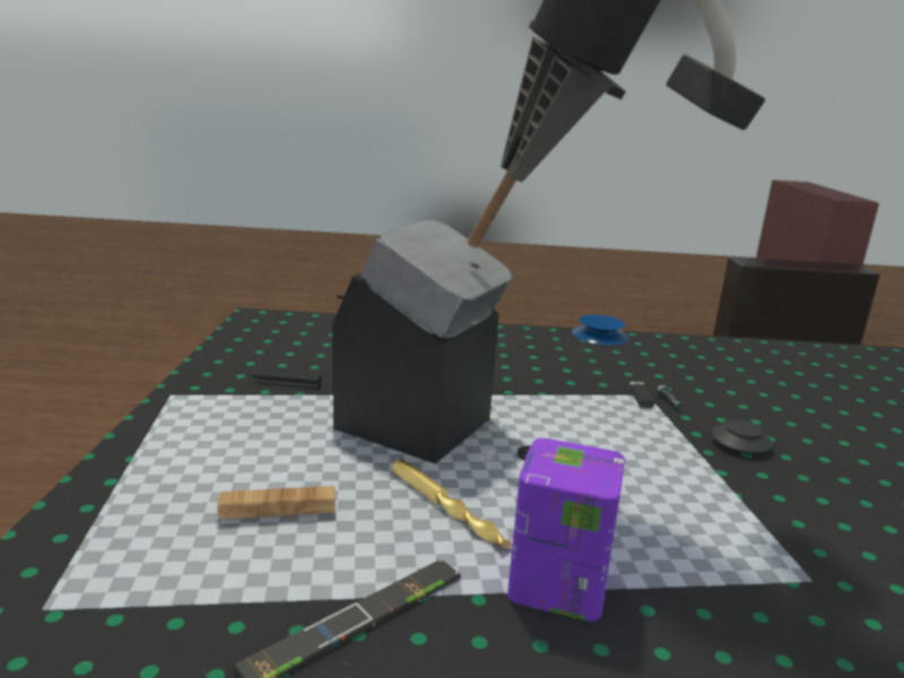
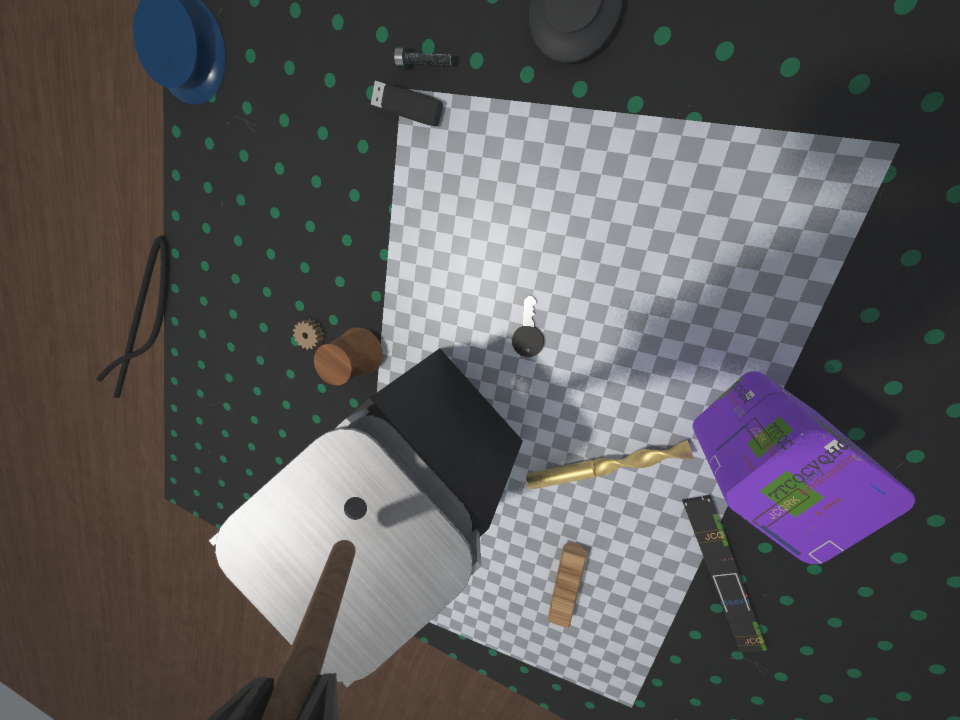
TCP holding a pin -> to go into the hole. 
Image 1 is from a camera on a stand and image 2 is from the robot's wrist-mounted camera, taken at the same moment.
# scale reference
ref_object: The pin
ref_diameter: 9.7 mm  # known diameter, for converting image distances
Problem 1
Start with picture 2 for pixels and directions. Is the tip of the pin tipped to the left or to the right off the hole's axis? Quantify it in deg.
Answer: 7 degrees left
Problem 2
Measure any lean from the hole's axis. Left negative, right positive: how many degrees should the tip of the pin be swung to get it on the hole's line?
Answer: 7°
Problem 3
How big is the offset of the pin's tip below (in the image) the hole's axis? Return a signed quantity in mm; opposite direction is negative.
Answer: +11
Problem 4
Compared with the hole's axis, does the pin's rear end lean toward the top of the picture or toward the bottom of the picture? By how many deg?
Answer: 1 degree down
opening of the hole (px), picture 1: (474, 265)
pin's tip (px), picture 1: (472, 243)
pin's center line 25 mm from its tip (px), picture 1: (486, 219)
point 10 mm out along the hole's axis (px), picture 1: (479, 255)
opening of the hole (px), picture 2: (355, 508)
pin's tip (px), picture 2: (343, 551)
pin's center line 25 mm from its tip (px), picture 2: (330, 588)
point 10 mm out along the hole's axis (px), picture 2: (348, 517)
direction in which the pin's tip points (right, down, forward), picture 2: [-0.16, -0.04, 0.99]
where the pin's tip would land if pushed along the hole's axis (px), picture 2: (355, 531)
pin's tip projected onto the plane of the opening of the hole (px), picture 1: (463, 262)
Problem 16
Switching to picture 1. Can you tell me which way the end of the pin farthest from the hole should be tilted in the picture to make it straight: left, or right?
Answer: Left
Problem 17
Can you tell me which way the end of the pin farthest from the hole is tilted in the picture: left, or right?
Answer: Right
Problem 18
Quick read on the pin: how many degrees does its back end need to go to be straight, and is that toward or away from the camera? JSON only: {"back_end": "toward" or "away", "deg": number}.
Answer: {"back_end": "away", "deg": 7}
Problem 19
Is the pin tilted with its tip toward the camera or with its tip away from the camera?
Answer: It's tilted 7° with its tip away from the camera.
